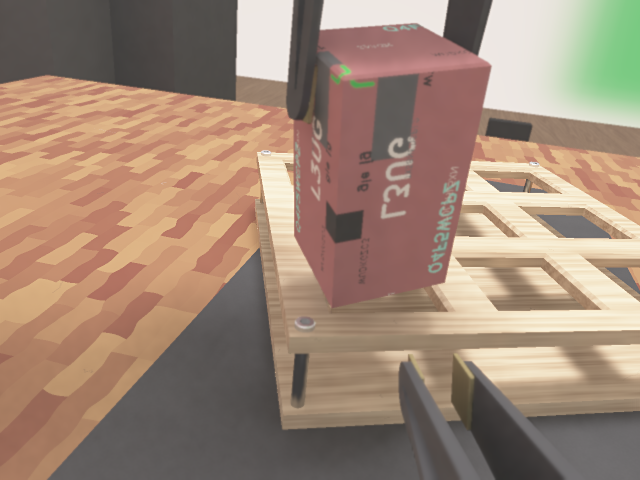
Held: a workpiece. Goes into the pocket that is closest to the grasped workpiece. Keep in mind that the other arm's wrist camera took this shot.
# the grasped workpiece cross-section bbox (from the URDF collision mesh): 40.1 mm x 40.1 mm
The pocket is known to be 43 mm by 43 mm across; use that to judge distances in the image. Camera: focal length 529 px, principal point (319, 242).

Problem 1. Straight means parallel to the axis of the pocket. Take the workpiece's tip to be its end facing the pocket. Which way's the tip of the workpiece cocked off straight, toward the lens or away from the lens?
Away
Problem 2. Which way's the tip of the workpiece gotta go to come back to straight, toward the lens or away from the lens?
Toward
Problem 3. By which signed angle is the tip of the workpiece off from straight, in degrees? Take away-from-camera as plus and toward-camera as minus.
+11.1°
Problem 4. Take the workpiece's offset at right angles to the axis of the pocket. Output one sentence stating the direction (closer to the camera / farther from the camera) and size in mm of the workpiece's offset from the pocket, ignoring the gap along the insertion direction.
The workpiece is 15 mm closer to the camera.
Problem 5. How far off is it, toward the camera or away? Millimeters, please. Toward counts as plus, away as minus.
+15 mm
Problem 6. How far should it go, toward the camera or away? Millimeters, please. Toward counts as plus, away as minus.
-15 mm
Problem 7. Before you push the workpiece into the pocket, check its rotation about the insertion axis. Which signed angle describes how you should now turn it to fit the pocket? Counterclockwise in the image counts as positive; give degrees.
-10.7°
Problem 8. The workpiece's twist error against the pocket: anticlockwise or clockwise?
The twist error is anticlockwise.
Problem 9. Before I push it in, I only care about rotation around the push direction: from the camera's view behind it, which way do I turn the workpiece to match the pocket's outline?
Clockwise
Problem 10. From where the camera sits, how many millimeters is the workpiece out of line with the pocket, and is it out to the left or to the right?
5 mm, to the left
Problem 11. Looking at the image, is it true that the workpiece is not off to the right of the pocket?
Yes
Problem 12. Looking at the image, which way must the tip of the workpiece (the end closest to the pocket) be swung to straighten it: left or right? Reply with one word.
left
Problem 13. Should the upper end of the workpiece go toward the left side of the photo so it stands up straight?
No
